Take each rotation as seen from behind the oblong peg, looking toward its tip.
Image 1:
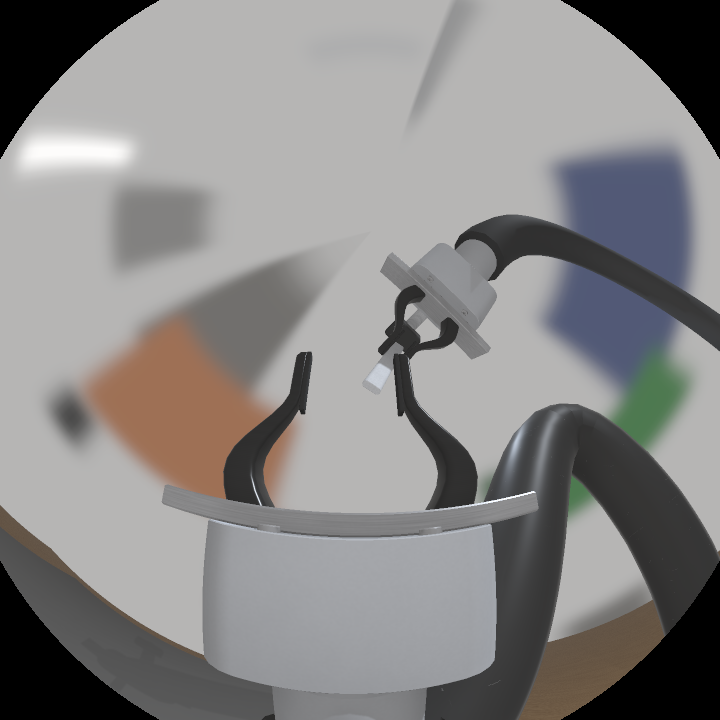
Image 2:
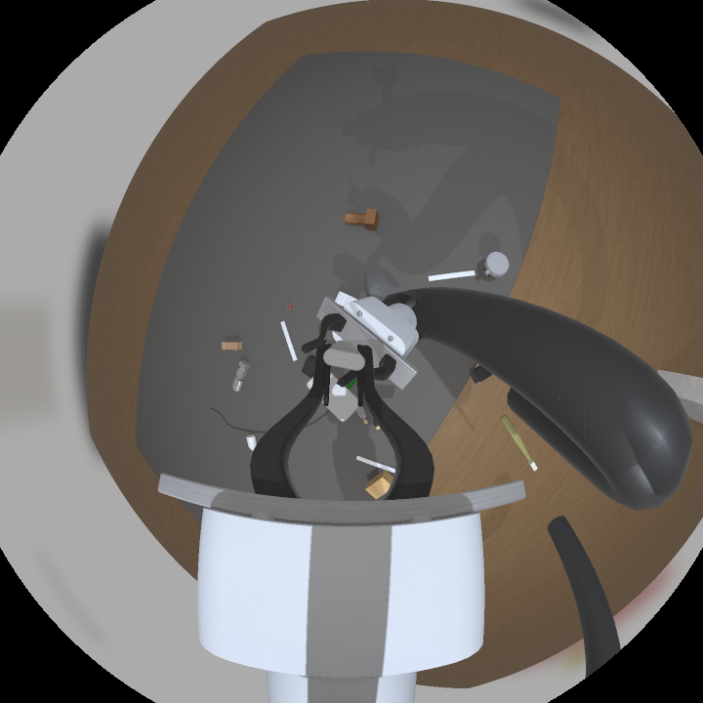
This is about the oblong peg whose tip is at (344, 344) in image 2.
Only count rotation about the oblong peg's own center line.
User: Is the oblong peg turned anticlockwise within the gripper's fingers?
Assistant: no
